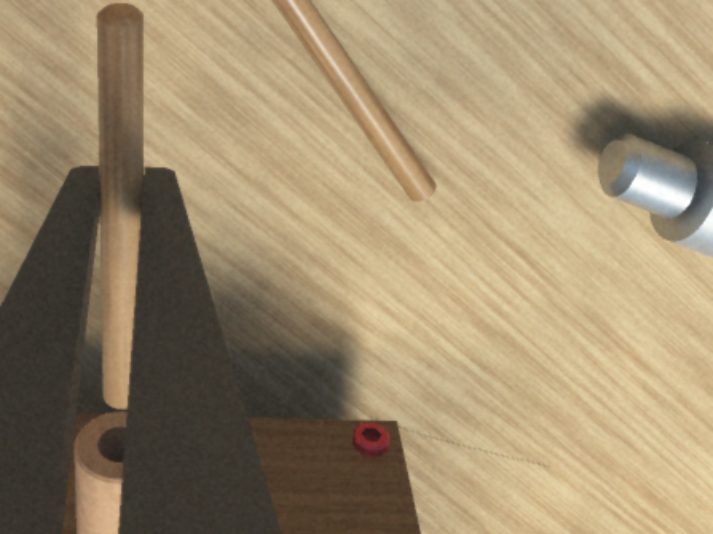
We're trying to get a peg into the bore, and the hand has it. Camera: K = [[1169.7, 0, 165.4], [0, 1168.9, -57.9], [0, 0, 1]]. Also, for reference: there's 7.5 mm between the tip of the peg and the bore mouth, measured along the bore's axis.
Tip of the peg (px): (123, 397)
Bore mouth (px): (120, 444)
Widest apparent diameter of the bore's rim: 46 px
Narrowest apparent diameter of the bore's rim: 35 px
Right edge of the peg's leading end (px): (138, 397)
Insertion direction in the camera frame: [-0.01, 0.92, 0.38]
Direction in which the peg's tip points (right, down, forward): [-0.01, 0.92, 0.38]
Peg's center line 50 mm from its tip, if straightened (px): (120, 63)
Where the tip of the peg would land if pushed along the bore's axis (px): (123, 440)

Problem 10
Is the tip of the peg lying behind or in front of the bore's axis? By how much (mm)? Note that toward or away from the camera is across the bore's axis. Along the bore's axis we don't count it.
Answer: Behind, 0.6 mm

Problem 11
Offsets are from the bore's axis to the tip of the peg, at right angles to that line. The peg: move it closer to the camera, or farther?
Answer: Closer

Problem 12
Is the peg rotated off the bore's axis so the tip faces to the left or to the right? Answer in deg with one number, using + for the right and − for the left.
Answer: 0
